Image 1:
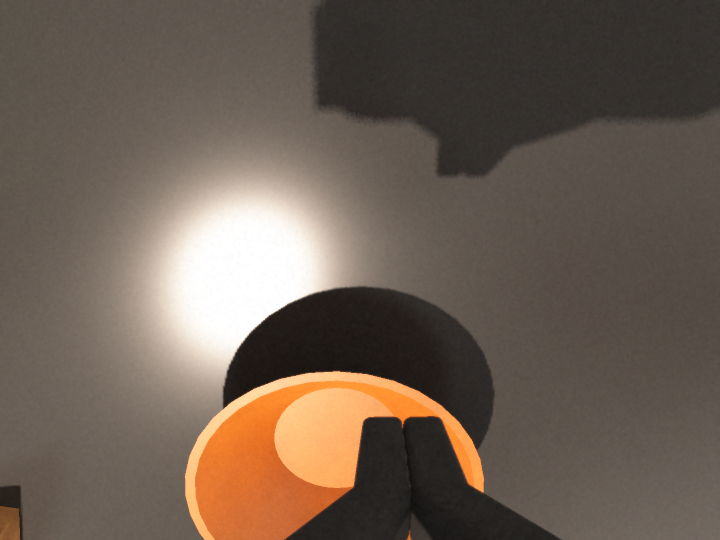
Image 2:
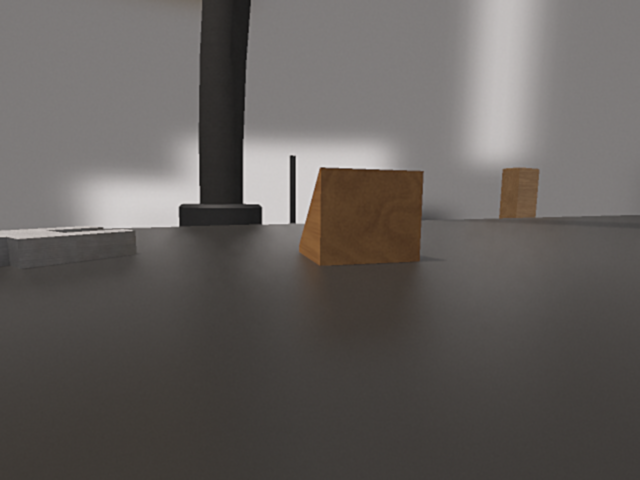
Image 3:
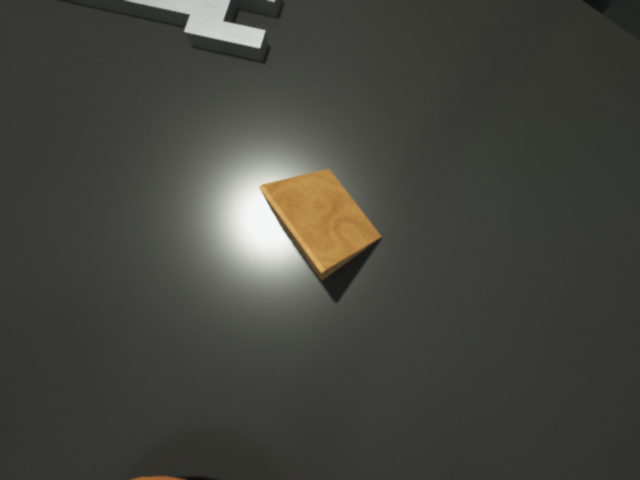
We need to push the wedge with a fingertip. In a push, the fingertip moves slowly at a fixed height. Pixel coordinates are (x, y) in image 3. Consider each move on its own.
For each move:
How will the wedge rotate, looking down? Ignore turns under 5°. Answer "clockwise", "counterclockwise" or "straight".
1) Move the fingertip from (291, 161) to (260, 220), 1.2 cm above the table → counterclockwise
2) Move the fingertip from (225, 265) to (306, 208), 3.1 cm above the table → clockwise
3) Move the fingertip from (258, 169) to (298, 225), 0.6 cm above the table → counterclockwise
